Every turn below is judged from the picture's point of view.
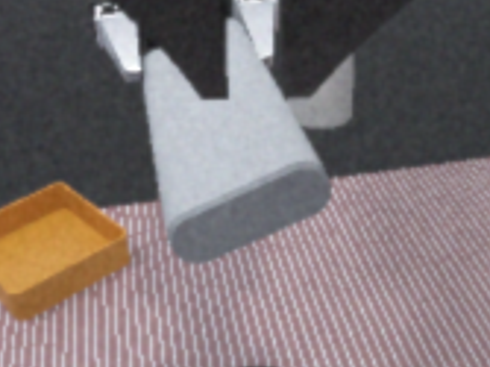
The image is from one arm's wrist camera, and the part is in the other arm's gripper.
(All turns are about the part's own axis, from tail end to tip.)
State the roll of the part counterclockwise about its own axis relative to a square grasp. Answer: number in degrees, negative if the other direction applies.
19.9

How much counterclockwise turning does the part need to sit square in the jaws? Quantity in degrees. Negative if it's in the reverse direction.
-19.9
